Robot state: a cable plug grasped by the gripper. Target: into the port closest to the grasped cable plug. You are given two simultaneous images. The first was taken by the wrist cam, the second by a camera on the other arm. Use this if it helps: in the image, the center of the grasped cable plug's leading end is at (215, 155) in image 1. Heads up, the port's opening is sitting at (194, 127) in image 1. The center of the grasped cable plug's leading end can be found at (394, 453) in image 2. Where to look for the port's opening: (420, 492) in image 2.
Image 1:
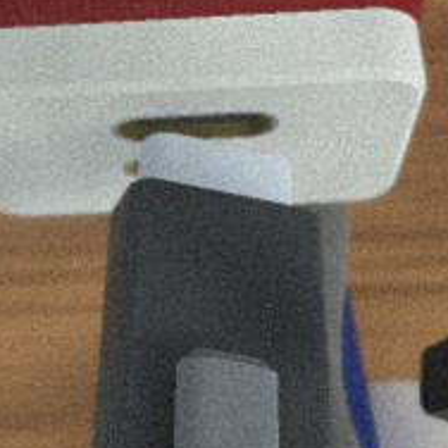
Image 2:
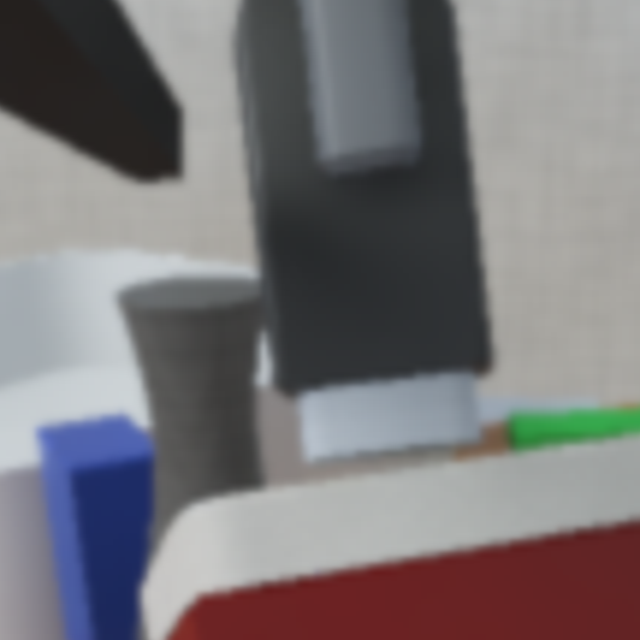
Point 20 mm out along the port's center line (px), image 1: (202, 309)
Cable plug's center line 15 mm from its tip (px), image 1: (214, 287)
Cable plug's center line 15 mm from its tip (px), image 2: (376, 297)
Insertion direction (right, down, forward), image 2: [0.21, 0.97, -0.12]
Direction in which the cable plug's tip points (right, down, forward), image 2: [0.11, 0.99, 0.02]
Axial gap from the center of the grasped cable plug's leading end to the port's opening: 3.9 mm
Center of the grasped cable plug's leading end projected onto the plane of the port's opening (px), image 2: (402, 492)
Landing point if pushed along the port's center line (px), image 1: (214, 122)
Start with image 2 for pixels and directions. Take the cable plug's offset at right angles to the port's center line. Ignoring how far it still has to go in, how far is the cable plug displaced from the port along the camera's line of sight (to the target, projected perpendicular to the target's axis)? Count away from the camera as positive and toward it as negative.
-1.9 mm
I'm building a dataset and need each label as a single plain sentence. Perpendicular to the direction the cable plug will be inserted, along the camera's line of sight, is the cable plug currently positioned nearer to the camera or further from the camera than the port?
It is positioned nearer to the camera.
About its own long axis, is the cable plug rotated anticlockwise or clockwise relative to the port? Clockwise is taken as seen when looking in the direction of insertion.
Clockwise
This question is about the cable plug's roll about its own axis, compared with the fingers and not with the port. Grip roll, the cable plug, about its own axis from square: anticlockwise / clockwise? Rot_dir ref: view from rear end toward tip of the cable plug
Anticlockwise
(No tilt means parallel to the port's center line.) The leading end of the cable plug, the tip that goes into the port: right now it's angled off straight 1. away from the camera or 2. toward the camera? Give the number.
1
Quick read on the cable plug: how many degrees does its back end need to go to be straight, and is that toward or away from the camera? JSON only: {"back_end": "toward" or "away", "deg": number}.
{"back_end": "away", "deg": 8}
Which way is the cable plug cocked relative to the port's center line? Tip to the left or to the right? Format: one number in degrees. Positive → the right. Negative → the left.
-6
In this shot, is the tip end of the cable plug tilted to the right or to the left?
It's tilted to the left.
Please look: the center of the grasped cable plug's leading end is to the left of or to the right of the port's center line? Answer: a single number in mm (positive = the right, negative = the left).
-1.7
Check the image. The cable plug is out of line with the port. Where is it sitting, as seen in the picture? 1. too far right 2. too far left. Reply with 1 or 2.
2
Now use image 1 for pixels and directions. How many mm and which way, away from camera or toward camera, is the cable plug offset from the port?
1.3 mm toward the camera.
